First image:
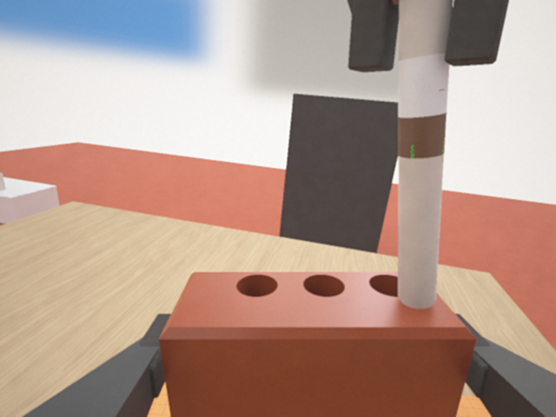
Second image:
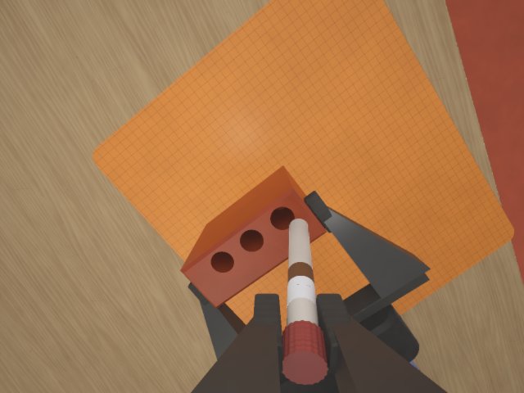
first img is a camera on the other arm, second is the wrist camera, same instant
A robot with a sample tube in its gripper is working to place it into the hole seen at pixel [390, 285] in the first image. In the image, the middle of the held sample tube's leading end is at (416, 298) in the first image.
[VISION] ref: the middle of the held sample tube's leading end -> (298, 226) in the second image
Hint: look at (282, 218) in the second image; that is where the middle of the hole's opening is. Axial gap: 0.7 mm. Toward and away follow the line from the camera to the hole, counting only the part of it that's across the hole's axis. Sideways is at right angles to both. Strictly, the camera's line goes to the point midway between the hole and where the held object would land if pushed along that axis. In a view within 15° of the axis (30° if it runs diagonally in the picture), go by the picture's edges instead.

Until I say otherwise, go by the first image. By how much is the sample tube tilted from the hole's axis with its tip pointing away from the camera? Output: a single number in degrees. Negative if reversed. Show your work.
If it were straight, the sample tube would be seen about 59° from end-on
It's seen about 54° from end-on
Its back end leans 59 - 54 = 5° nearer to the camera, so its tip points further from the camera
Answer: +5
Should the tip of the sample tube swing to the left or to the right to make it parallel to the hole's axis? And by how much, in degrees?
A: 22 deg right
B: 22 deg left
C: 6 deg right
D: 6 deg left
D
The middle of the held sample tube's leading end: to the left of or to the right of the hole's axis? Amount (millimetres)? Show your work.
Tip at (416, 298), hole at (390, 285)
Gap along the axis ≈ 0.7 mm
Pushed straight in, it lands at (415, 301)
Its miss has a component of 27.6 px to the right
Scale that way ≈ 3.78 px/mm
Offset = 27.6 / 3.78 = 7.3 mm
Answer: Right, 7.3 mm
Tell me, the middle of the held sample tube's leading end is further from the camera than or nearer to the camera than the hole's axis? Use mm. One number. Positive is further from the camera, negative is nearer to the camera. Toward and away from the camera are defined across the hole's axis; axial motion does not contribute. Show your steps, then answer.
The first image: tip at (416, 298), hole at (390, 285)
The second image: tip at (298, 226), hole at (282, 218)
Let g be the gap along the axis, d the offset away from the first image's camera, and s the offset to the right in the first image
s ≈ 7.3 mm
In the first image it looks -2.3 mm out along the axis: 0.87 g + 0.5 d - 0.02 s = -2.3
In the second image it looks 5.3 mm out along the axis: 0.33 g - 0.95 d - 0.03 s = 5.3
Solving: g = 0.7 mm, d = -5.6 mm
Answer: -5.6
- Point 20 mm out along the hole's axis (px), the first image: (399, 223)
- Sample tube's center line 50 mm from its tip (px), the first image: (422, 110)
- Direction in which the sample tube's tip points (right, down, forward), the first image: [0.14, 0.93, 0.35]
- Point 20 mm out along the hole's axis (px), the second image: (285, 232)
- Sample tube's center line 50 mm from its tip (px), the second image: (301, 288)
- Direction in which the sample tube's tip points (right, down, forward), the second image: [0.11, -0.37, 0.92]
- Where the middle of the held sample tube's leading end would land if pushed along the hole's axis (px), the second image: (298, 225)
